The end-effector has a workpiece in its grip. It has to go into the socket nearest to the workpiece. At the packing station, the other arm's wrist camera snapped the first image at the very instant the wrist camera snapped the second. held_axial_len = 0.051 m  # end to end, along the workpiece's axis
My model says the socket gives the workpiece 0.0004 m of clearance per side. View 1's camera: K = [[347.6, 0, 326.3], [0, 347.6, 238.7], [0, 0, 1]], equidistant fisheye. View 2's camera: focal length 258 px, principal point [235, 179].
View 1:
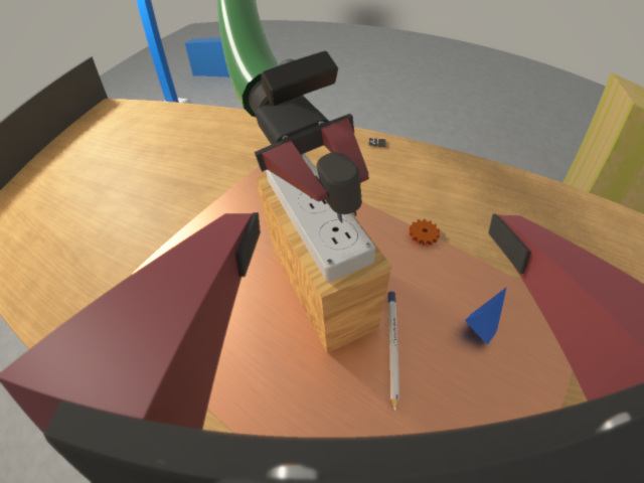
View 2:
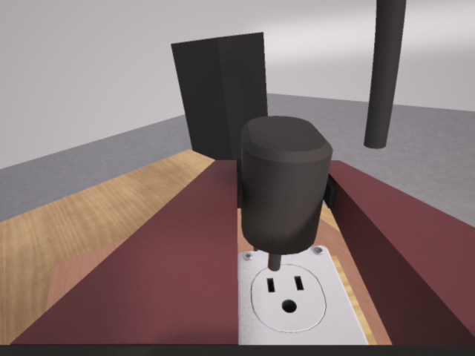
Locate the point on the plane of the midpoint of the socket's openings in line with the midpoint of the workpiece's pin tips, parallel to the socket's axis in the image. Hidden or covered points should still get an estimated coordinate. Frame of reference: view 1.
[344, 231]
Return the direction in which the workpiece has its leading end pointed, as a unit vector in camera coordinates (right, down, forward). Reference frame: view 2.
[0.00, 0.88, 0.48]
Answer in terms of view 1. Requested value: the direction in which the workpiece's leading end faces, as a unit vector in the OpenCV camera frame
[0.14, 0.59, 0.79]
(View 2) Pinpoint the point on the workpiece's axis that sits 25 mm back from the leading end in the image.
[276, 203]
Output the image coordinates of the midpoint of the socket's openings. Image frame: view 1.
[338, 233]
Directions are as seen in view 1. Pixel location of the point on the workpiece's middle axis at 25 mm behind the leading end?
[341, 191]
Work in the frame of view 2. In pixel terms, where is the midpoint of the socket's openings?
[286, 293]
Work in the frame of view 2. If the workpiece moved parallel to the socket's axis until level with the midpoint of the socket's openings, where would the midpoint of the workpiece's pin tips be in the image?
[274, 294]
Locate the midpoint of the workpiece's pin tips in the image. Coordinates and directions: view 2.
[271, 255]
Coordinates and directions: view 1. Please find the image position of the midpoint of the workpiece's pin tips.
[344, 213]
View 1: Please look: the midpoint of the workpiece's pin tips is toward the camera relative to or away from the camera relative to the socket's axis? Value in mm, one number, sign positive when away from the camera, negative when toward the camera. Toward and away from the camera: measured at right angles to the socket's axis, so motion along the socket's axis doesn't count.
2.4
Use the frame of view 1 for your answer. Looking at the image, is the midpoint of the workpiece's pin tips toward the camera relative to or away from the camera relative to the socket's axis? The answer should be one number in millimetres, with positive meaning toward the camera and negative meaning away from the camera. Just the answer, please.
-2.4
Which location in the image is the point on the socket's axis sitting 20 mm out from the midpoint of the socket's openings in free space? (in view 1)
[338, 218]
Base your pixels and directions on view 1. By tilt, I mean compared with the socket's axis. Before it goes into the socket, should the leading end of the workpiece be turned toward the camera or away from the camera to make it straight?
toward
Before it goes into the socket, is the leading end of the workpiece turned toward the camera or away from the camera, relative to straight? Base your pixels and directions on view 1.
away
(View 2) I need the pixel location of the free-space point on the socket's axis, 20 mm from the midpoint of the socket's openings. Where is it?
[285, 260]
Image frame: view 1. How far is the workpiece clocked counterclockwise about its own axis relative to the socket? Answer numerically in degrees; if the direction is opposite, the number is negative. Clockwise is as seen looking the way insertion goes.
0
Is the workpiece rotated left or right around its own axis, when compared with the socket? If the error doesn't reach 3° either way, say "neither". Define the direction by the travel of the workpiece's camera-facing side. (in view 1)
neither
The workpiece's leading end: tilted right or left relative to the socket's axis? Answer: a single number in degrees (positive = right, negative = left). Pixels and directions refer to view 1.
6
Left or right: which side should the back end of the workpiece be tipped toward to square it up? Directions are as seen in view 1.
Right
